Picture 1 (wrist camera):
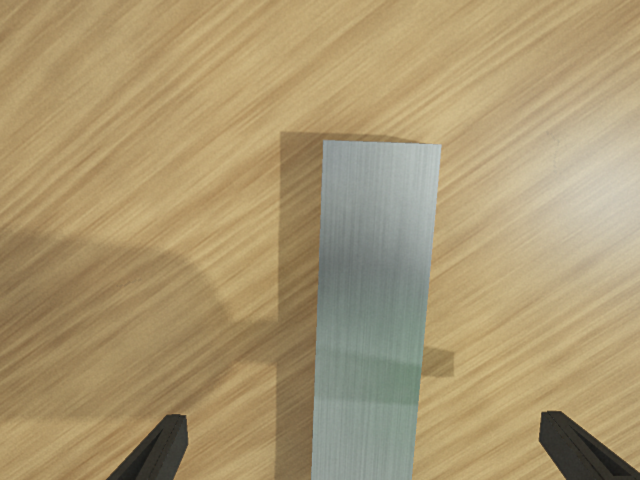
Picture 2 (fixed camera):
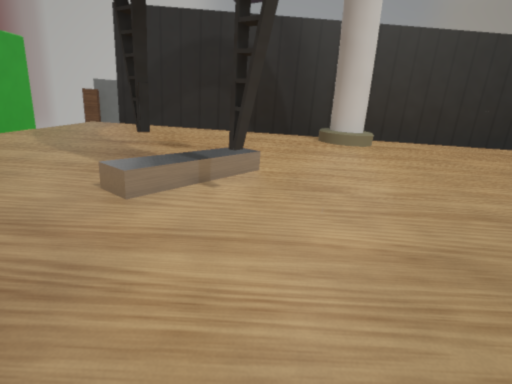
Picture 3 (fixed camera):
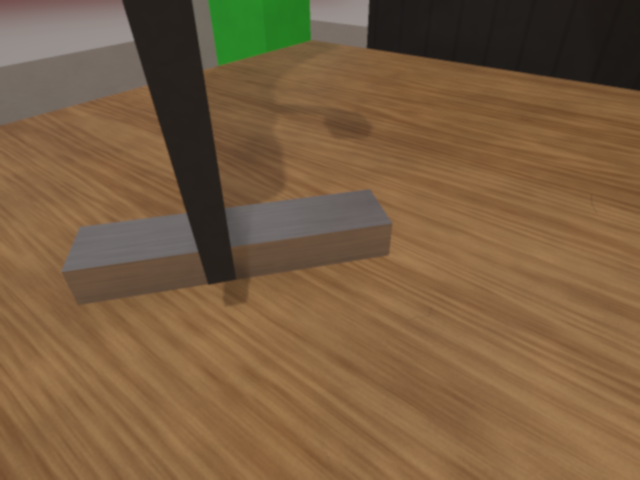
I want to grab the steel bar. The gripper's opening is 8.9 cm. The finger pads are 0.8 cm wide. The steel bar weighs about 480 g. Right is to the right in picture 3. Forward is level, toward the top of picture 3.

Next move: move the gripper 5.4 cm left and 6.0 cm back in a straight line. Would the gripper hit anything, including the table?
No
